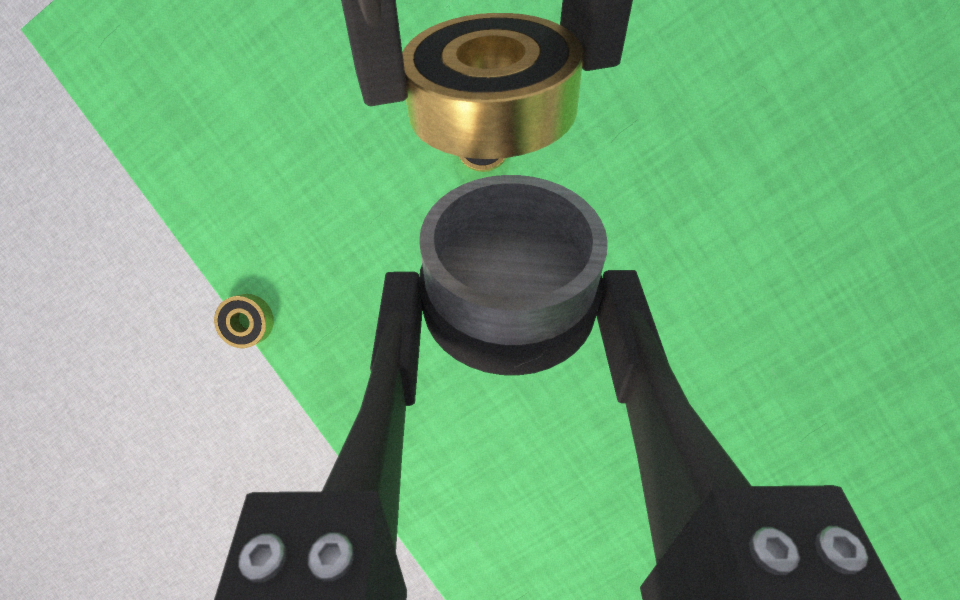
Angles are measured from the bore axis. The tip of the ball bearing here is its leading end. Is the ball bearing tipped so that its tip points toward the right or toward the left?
Its tip points toward the right.

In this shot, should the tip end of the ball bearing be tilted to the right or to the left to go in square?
It should be tilted to the left.

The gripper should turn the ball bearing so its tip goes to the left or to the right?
So the tip goes to the left.

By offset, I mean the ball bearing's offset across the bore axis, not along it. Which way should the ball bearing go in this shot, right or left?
It should go right.

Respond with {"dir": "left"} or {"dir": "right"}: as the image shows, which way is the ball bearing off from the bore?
{"dir": "left"}

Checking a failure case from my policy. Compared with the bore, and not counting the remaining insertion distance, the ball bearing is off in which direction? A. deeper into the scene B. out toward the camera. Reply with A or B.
A

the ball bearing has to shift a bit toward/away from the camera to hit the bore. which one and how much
toward, 14 mm
